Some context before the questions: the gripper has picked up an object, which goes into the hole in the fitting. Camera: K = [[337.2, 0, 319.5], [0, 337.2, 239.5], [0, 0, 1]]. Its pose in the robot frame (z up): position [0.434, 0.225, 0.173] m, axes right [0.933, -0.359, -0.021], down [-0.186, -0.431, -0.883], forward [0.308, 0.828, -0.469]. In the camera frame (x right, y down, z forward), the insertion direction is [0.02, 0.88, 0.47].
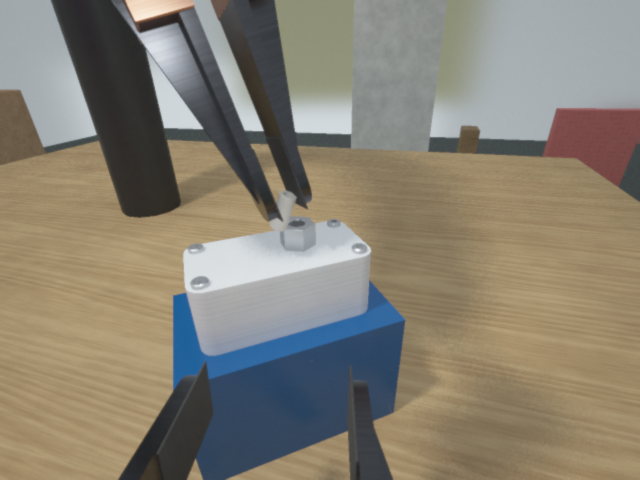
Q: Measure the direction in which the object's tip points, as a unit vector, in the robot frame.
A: [-0.31, 0.16, -0.94]

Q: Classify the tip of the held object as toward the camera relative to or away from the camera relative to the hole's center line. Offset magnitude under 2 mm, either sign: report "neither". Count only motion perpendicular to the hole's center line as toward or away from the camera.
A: Toward

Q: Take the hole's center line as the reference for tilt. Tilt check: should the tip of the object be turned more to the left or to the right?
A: right

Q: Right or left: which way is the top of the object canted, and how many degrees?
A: Right, 20 degrees

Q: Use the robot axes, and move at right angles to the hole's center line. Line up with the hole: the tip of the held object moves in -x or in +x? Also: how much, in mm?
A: +x, 9.5 mm

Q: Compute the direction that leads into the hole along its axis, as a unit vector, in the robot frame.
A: [0.00, 0.00, -1.00]

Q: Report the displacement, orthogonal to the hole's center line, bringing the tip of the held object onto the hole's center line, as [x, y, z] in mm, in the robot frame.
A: [9.5, 3.5, 0.0]

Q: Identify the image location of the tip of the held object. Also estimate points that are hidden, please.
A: (278, 226)

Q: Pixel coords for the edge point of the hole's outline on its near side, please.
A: (297, 226)

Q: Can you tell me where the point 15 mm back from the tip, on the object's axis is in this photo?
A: (288, 195)

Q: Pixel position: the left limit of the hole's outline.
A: (288, 223)

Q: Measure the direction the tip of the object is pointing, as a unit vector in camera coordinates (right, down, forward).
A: [-0.33, 0.82, 0.48]

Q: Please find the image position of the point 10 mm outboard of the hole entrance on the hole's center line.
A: (295, 201)

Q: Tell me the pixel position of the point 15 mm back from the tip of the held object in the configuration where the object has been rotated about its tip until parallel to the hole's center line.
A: (275, 193)

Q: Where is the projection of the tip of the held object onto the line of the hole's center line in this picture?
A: (296, 219)

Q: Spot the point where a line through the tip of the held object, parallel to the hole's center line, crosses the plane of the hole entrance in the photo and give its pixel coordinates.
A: (278, 229)
